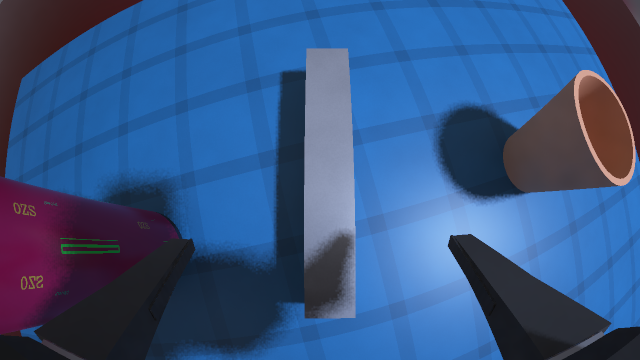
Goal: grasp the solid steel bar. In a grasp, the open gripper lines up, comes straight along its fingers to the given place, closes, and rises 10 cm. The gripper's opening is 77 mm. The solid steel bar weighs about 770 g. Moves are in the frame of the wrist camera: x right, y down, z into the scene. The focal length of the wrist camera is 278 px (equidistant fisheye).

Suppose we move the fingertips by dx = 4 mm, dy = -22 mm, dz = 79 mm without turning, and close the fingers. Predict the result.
It's held firmly, and lifts cleanly.
